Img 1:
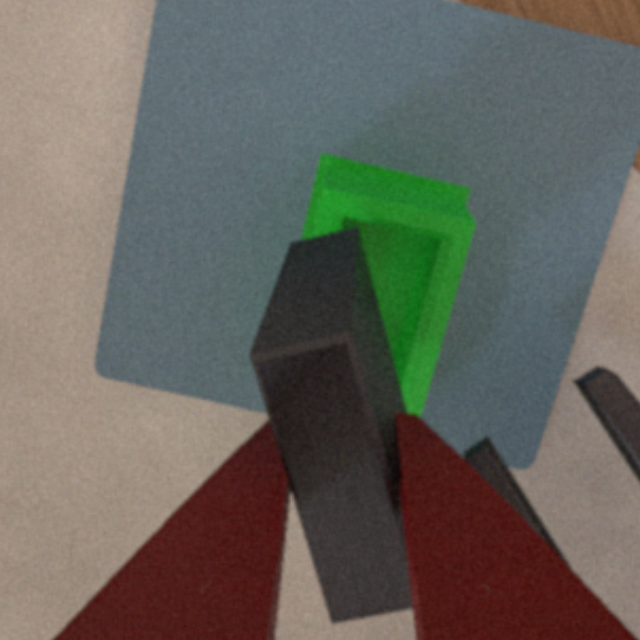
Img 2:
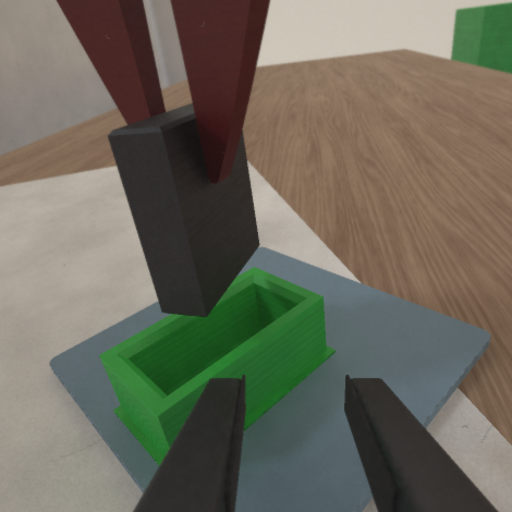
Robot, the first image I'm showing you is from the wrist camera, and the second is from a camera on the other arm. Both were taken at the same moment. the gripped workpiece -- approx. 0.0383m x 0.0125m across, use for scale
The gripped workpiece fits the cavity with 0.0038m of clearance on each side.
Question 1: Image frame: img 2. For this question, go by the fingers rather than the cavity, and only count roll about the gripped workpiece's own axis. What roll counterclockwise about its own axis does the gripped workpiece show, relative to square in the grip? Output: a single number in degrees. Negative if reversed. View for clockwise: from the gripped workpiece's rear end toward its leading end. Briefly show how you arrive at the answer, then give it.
Across its leading end, its midline runs from (200, 276) to (234, 278)
Square in the fingers, that would run from (203, 274) to (232, 280)
So it's rolled about 15° counterclockwise
Answer: 15
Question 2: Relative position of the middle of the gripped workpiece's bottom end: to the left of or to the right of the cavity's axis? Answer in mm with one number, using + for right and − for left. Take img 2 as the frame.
2.9
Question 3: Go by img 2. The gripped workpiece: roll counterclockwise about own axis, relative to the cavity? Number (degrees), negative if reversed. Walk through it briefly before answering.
Across its leading end, its midline runs from (200, 276) to (234, 278)
Matched to the cavity, that would run from (206, 272) to (229, 283)
So it's rolled about 28° counterclockwise
Answer: 28
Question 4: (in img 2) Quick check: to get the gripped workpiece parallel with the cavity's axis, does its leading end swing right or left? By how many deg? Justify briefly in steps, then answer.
Leading end at (217, 277)
30 mm back along its center line: (194, 172)
If it were straight, that would be at (195, 173)
The difference has a component of 0.4 px left
At about 4.11 px/mm, that's 0.4 / 4.11 = 0.1 mm
Its rear end leans asin(0.1 / 30) = 0° that way
Answer: 0°
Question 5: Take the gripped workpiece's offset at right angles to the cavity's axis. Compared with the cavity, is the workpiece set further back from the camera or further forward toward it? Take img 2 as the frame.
Further back
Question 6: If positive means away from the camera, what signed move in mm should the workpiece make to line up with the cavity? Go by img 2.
-6.8 mm
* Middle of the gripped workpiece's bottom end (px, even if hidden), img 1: (351, 329)
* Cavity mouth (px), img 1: (365, 336)
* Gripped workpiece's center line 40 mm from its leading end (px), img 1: (342, 467)
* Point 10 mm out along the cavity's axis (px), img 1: (366, 361)
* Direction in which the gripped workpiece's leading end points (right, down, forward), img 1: [0.04, -0.19, 0.98]
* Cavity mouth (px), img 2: (216, 324)
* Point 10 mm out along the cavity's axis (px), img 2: (210, 295)
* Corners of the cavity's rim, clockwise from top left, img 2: (125, 353), (253, 277), (298, 298), (165, 390)
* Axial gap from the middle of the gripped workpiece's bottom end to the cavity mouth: 11.0 mm
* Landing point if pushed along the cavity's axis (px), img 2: (223, 308)
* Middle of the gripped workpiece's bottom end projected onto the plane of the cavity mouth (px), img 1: (351, 305)
